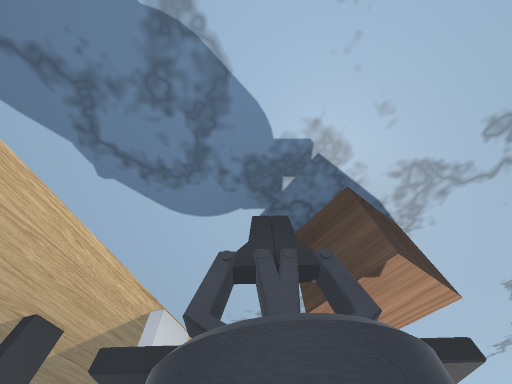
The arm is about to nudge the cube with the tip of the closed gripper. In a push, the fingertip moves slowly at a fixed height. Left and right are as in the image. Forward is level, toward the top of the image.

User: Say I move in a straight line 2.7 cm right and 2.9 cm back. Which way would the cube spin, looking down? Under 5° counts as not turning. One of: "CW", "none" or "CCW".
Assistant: CCW
